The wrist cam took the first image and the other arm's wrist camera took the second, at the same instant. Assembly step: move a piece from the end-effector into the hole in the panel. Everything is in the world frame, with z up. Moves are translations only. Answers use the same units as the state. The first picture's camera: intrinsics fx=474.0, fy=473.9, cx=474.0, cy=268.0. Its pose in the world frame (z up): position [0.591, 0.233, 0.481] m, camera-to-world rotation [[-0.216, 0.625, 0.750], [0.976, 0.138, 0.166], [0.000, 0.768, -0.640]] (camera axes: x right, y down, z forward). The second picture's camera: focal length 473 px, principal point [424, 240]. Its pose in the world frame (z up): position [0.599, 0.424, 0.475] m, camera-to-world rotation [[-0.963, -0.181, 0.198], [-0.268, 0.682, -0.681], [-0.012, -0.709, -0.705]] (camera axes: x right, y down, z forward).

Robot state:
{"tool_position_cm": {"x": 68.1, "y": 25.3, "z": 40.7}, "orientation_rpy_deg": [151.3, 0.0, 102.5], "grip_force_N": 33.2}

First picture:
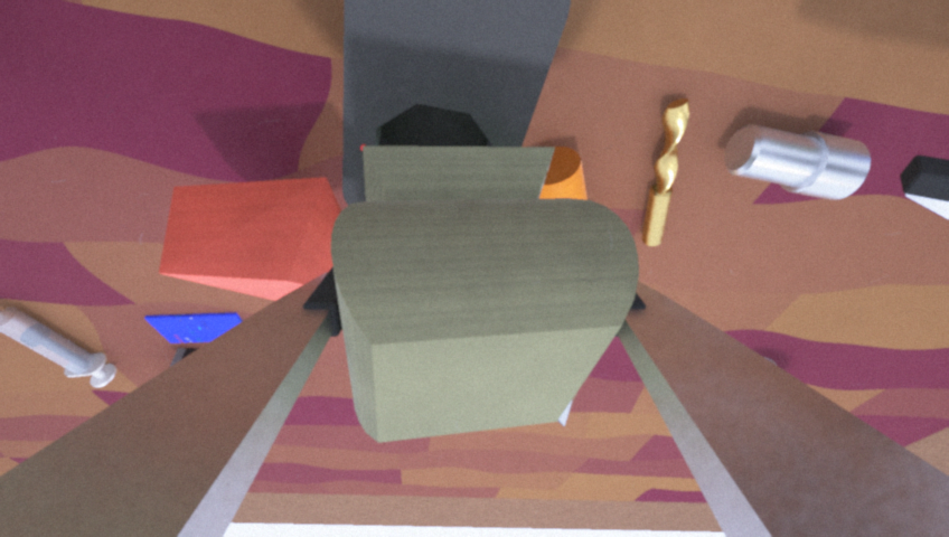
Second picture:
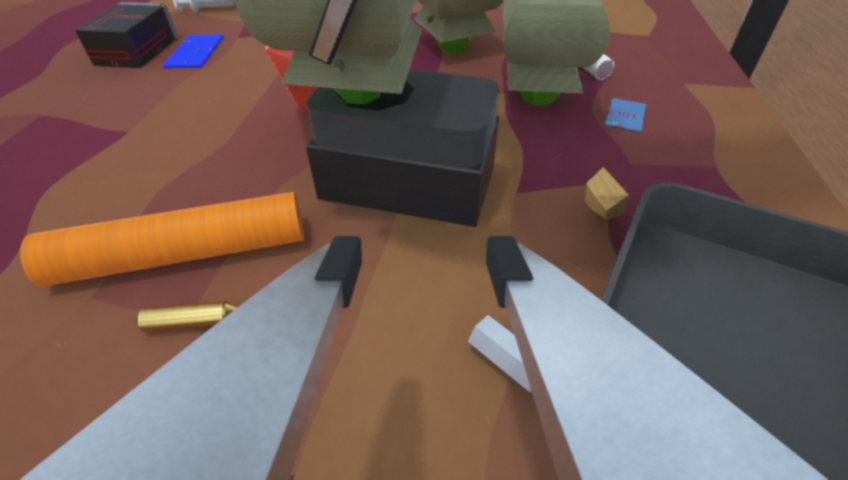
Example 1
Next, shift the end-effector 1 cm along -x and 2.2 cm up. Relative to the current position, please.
{"x": -1.0, "y": 0.0, "z": 2.2}
